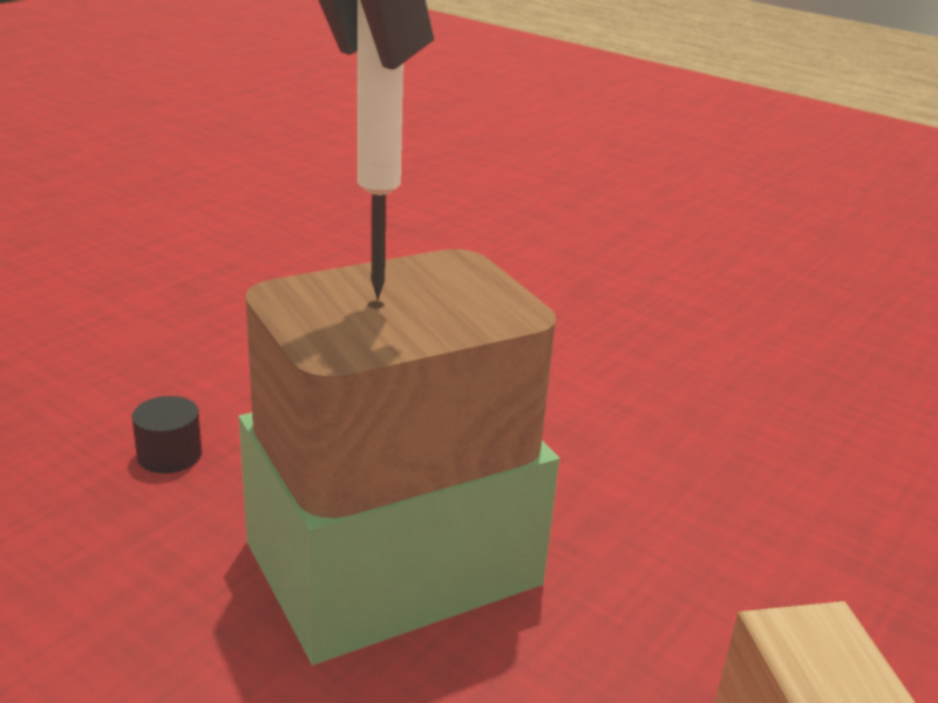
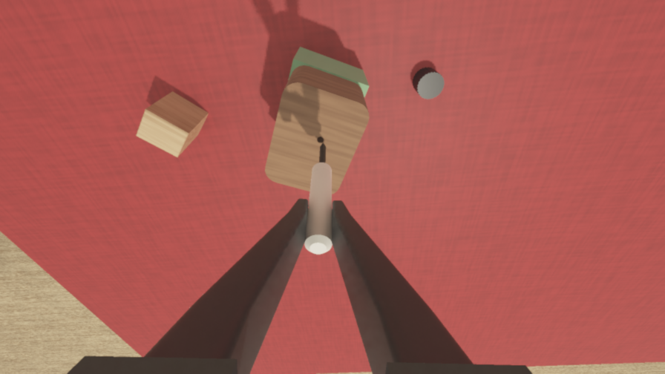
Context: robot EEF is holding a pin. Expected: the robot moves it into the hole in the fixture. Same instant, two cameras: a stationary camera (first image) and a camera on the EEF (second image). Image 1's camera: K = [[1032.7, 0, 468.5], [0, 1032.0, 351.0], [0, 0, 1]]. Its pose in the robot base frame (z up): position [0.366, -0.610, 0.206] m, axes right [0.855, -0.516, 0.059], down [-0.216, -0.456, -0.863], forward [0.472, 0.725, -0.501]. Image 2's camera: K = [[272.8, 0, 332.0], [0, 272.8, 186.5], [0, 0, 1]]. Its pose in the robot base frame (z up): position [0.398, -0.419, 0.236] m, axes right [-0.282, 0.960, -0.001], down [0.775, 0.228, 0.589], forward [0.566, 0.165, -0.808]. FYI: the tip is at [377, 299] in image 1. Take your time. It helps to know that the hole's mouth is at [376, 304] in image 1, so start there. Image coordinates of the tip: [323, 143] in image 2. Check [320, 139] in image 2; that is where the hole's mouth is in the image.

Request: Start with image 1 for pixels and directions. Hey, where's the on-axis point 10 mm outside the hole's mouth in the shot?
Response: [376, 268]
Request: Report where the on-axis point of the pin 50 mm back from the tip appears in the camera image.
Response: [380, 104]
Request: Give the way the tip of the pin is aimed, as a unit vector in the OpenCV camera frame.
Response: [-0.05, 0.87, 0.50]
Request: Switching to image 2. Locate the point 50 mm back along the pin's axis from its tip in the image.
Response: [320, 192]
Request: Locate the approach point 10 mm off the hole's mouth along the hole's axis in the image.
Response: [319, 147]
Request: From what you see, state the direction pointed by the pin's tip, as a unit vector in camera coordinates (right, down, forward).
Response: [-0.01, -0.59, 0.81]
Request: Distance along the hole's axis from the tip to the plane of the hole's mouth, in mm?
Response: 0.2 mm
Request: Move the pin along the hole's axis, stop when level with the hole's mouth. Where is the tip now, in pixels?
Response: [323, 143]
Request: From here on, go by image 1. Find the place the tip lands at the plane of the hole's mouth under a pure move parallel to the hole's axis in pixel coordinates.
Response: [377, 299]
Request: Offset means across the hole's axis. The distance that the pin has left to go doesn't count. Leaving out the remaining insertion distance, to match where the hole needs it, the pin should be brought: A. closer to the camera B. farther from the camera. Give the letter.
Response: A
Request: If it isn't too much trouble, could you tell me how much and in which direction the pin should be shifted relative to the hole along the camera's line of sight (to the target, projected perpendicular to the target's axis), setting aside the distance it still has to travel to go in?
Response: 2.7 mm toward the camera
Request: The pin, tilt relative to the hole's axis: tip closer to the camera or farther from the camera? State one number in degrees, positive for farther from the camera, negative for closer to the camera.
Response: 0
